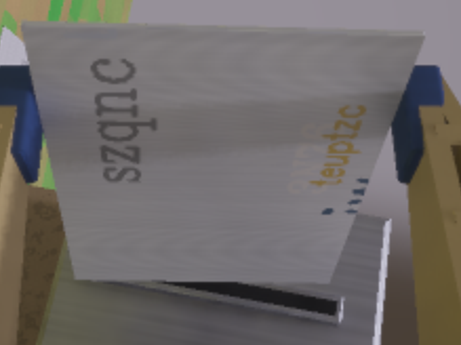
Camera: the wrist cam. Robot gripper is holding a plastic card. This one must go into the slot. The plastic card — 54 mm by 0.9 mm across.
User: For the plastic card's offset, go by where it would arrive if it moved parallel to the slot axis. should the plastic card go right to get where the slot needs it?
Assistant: yes

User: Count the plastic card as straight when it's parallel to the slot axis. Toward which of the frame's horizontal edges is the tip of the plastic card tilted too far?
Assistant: Toward the bottom edge

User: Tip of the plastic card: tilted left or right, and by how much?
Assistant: Left by 2°

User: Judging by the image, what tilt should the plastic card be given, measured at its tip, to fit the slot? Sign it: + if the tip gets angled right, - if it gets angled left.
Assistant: 2°

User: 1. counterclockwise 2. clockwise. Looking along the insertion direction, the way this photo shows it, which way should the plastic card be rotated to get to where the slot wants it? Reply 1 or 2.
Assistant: 2

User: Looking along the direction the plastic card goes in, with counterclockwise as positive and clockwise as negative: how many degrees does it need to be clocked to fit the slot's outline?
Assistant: -10°
